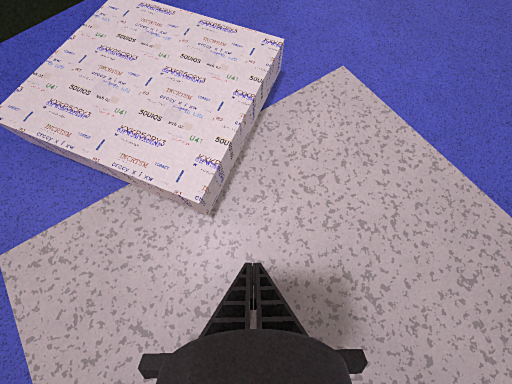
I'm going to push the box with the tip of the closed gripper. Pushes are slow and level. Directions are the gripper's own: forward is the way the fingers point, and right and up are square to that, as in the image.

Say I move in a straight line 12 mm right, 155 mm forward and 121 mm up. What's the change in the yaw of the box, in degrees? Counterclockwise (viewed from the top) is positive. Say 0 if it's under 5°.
11
